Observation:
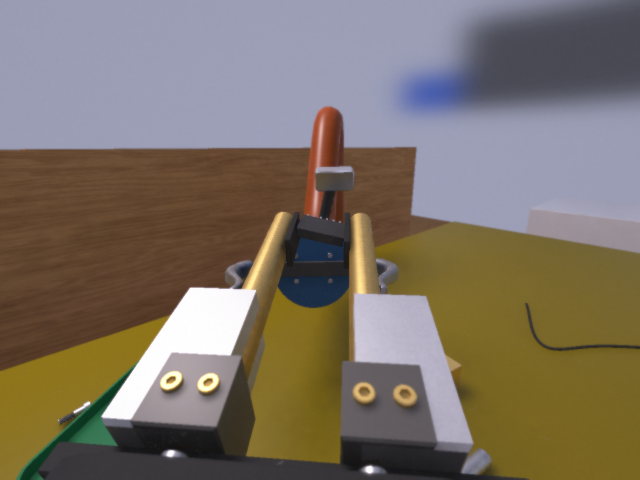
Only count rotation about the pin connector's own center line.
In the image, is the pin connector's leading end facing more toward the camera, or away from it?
Away
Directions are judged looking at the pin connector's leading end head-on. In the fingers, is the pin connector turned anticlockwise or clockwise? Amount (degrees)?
Anticlockwise, 13°
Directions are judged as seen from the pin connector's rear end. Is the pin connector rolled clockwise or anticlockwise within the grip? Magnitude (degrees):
Clockwise, 13°
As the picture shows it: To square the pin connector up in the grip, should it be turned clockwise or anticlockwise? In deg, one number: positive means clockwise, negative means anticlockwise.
-13
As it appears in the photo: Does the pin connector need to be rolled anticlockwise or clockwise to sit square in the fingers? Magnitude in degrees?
Anticlockwise, 13°
